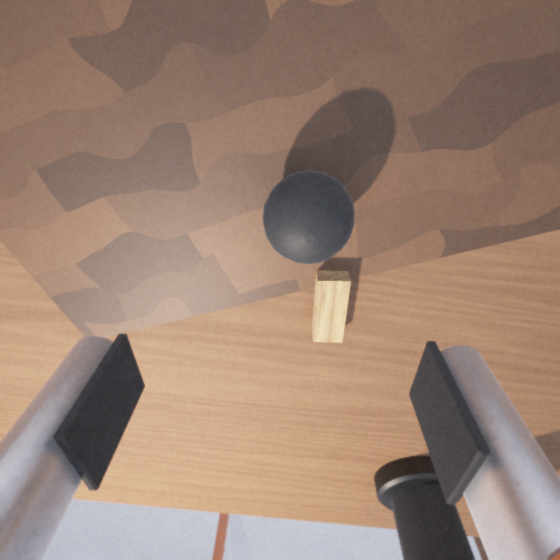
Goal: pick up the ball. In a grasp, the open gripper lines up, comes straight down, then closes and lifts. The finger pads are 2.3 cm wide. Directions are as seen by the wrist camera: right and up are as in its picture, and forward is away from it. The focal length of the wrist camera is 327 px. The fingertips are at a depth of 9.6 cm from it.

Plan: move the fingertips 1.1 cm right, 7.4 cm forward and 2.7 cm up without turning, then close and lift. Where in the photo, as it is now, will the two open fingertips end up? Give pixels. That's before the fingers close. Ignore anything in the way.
(220, 273) and (378, 276)

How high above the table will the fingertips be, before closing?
4.3 cm

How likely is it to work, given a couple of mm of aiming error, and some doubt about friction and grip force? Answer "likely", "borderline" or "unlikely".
unlikely

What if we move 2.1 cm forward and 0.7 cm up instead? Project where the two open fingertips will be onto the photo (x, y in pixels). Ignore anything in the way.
(162, 326) and (392, 332)

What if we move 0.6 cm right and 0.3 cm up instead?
(158, 351) and (438, 358)

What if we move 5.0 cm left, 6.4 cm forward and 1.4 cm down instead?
(93, 357) and (258, 362)

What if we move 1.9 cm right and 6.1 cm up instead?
(199, 154) and (480, 157)

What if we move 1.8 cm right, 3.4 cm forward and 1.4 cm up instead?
(219, 305) and (427, 309)

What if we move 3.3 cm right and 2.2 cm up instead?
(248, 285) and (531, 291)

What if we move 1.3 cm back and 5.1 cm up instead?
(115, 174) and (438, 178)
